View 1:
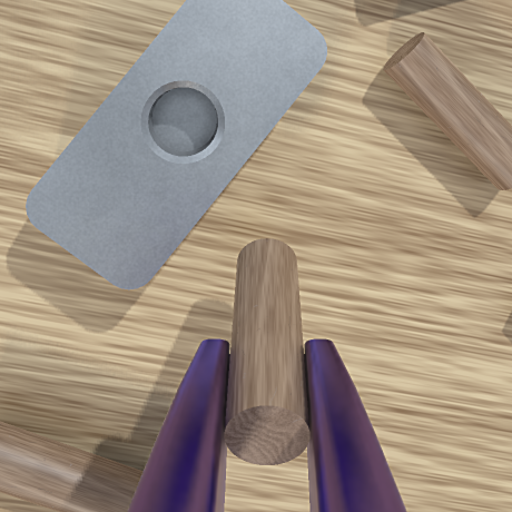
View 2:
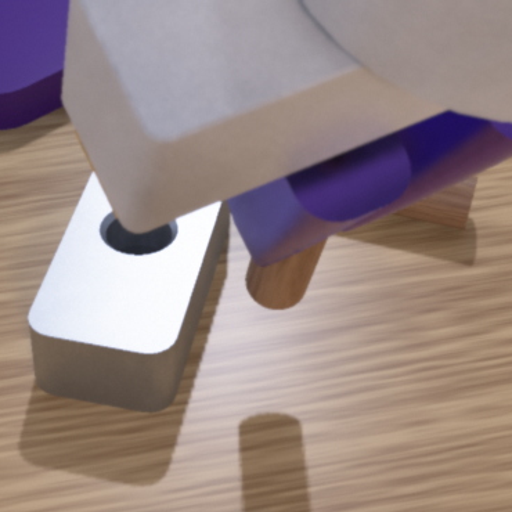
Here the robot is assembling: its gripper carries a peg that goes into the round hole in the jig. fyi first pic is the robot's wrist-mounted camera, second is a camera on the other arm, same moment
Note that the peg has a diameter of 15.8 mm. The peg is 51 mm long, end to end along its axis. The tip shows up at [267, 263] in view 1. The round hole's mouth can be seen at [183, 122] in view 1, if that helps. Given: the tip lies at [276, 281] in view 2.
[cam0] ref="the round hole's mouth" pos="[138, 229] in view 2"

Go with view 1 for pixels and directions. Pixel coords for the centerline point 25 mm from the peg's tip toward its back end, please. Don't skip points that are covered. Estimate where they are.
[267, 333]
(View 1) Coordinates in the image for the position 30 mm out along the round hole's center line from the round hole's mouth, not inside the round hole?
[179, 130]
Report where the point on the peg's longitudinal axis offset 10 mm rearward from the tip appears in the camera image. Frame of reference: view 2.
[282, 264]
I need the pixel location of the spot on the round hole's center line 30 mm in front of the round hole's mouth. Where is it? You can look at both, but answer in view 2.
[137, 138]
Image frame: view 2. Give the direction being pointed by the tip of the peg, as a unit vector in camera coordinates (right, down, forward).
[-0.03, 0.38, 0.92]
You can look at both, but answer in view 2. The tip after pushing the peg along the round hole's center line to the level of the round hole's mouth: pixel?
[275, 290]
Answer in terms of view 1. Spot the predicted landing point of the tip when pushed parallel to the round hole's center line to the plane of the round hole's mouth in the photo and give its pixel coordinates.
[265, 260]
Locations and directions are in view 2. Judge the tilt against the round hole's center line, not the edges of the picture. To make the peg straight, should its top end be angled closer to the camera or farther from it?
It should be angled farther from the camera.
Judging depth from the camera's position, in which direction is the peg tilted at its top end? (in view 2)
Toward the camera's position
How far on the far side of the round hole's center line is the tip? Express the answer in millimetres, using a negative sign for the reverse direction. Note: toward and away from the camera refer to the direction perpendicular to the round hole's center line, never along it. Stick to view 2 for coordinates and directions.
-22
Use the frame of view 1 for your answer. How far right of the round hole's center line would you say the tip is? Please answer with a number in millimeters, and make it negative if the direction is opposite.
21
